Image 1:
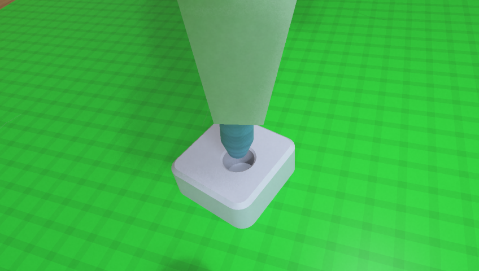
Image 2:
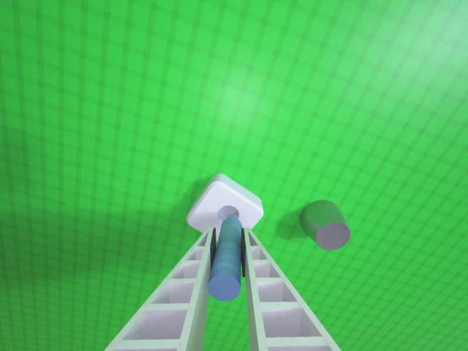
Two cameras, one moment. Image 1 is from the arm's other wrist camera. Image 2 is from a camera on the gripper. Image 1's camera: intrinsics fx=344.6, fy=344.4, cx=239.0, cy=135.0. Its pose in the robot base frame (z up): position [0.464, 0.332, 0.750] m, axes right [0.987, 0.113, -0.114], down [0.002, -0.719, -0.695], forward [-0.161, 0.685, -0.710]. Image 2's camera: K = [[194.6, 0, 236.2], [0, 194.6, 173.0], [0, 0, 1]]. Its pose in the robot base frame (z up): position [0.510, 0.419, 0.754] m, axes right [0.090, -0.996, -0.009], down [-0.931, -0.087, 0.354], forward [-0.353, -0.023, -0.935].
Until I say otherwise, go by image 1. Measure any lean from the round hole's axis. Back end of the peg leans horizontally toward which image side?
Right

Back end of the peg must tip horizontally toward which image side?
Left
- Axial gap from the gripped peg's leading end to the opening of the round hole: 7.0 mm

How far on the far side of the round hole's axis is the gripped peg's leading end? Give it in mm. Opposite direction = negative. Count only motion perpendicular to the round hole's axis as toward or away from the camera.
-3.0

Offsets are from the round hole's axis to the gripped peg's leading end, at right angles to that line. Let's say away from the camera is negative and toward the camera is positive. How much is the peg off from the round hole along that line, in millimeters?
+3.0 mm
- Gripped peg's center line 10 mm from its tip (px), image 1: (236, 132)
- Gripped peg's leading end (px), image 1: (237, 151)
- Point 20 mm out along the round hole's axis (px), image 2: (226, 235)
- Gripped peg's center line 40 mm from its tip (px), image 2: (226, 270)
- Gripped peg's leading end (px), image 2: (232, 220)
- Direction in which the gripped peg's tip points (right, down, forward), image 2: [0.04, -0.27, 0.96]
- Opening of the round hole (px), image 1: (238, 157)

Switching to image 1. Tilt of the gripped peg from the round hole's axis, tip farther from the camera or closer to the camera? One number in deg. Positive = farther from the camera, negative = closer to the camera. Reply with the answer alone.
-1

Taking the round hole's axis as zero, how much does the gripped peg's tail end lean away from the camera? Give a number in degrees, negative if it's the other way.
+1
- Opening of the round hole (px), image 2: (228, 215)
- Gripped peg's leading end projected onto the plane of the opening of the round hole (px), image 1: (239, 163)
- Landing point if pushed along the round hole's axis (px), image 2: (232, 214)
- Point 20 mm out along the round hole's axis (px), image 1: (231, 121)

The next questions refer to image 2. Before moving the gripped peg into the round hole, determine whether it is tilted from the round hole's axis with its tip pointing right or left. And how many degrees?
Right, 2 degrees

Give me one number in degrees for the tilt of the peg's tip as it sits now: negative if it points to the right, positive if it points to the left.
-2°
